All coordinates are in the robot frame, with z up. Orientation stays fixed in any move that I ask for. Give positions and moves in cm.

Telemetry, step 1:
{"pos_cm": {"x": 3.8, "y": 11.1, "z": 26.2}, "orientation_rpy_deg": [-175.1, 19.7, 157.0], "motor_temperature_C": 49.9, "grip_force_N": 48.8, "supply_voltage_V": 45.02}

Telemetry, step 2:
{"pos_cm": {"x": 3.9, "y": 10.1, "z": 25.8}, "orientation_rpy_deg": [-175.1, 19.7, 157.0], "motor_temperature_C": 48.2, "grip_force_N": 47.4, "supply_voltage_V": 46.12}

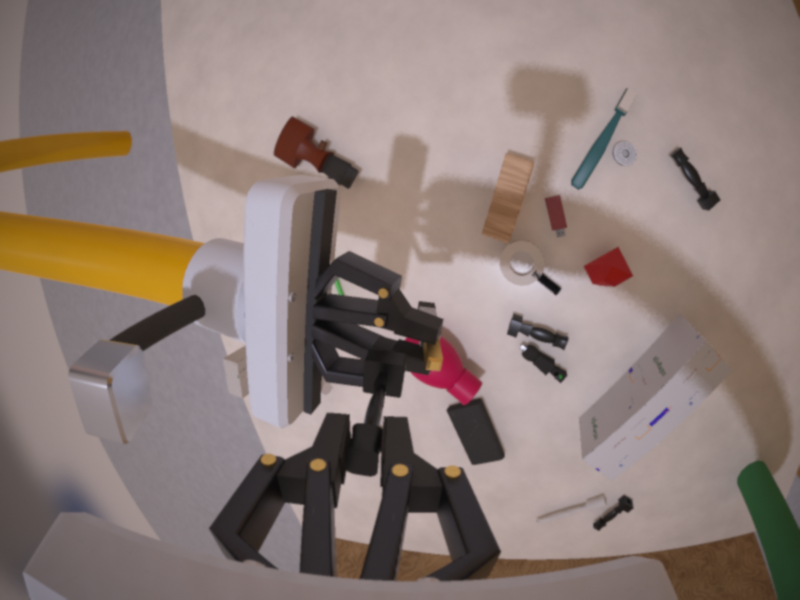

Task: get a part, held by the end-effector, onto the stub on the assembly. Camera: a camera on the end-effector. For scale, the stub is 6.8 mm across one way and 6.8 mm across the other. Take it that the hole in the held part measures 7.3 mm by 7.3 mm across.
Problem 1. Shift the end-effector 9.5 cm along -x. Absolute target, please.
{"x": -5.6, "y": 10.1, "z": 25.8}

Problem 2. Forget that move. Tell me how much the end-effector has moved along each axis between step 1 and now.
{"x": 0.1, "y": -1.0, "z": -0.4}
